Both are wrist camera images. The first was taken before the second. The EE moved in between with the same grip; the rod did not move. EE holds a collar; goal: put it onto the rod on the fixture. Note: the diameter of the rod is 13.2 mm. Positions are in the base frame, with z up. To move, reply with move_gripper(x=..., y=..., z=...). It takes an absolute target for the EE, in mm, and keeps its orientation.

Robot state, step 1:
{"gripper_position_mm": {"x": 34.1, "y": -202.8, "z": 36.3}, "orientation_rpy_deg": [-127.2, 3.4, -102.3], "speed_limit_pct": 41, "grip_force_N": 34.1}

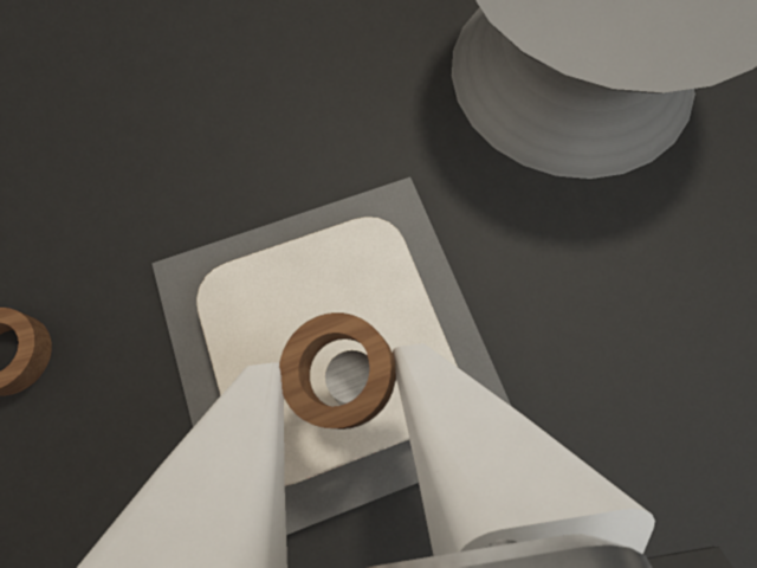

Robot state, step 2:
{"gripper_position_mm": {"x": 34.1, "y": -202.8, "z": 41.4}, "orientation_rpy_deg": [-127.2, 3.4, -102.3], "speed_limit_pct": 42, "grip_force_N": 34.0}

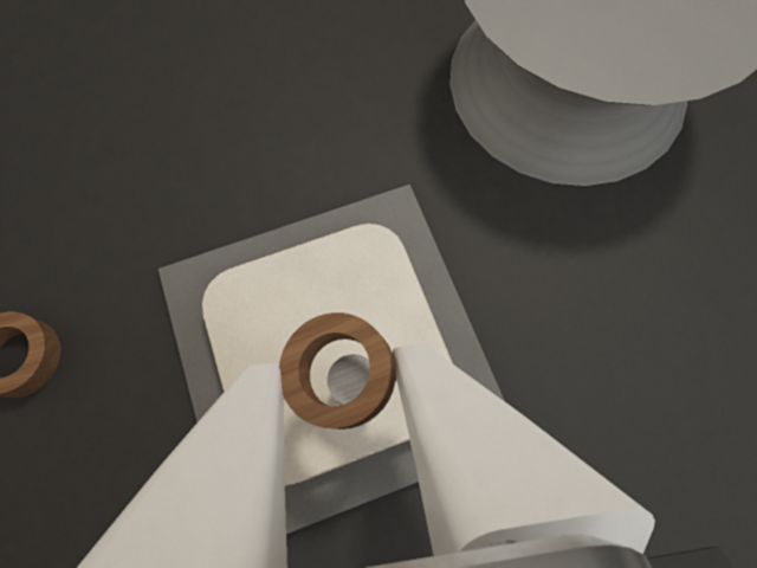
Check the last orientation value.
[-127.2, 3.4, -102.3]
